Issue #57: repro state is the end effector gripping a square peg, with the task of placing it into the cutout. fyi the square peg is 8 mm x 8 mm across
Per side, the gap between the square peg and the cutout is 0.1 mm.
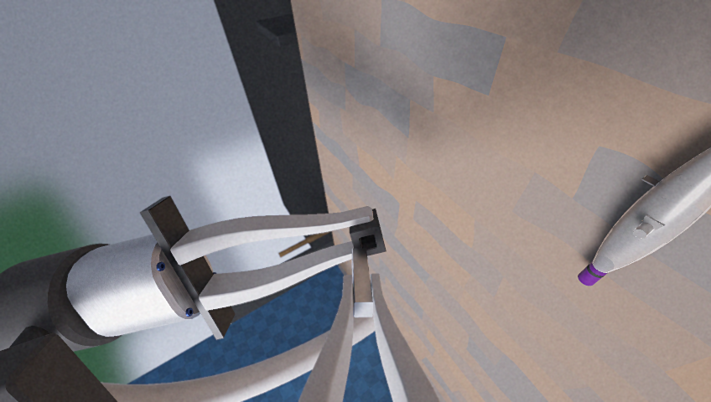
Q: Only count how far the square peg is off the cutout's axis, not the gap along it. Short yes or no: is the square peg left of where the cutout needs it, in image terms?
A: Yes
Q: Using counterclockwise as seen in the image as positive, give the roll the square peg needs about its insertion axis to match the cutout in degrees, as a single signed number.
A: 15
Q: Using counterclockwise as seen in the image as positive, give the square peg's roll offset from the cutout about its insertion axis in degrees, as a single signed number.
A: -15
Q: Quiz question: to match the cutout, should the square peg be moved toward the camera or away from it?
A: Toward it
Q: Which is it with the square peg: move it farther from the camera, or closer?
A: Move it closer to the camera, 5.1 mm.
